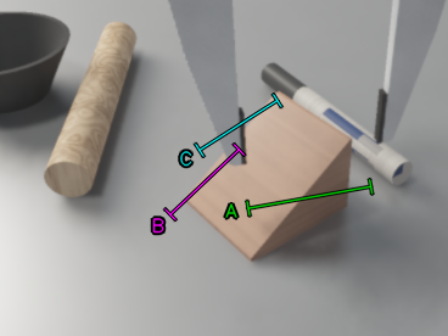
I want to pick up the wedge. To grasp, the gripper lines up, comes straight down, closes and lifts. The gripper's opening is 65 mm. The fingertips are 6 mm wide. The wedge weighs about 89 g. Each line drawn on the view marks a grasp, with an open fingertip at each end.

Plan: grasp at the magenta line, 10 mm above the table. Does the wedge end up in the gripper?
No.
